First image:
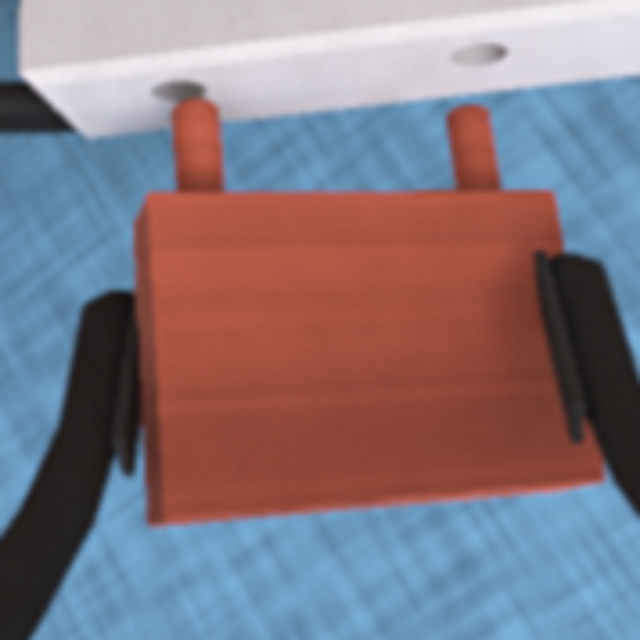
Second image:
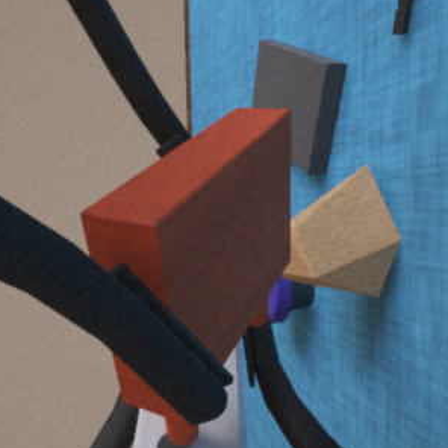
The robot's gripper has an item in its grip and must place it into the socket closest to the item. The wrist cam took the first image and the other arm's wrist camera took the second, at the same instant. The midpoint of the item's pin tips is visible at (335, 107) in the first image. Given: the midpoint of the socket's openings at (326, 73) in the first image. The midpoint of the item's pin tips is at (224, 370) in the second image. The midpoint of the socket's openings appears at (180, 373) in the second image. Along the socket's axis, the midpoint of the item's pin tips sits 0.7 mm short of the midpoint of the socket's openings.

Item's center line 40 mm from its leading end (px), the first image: (375, 461)
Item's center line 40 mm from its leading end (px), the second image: (208, 177)
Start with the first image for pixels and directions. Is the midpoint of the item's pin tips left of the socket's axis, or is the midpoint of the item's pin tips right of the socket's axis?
Right
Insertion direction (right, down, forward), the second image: [0.10, 0.84, 0.53]
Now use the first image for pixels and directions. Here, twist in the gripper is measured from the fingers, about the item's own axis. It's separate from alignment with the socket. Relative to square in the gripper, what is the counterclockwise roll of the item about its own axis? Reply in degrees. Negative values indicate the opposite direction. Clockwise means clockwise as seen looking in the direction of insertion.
-21
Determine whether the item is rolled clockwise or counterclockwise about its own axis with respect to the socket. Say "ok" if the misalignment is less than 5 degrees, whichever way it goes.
Clockwise
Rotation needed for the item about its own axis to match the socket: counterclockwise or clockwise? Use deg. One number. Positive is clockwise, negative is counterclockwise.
-25
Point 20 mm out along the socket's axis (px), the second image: (168, 292)
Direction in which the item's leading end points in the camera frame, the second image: [0.10, 0.86, 0.50]
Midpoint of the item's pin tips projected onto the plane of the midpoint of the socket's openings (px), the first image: (335, 101)
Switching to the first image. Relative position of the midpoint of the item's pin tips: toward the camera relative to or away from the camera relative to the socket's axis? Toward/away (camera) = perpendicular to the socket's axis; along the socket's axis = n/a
Away
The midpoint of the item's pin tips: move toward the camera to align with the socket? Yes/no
Yes
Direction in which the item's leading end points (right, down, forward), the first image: [-0.10, -0.93, 0.34]
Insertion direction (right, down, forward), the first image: [-0.06, -0.94, 0.34]
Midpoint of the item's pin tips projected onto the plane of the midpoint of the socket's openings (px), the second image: (224, 372)
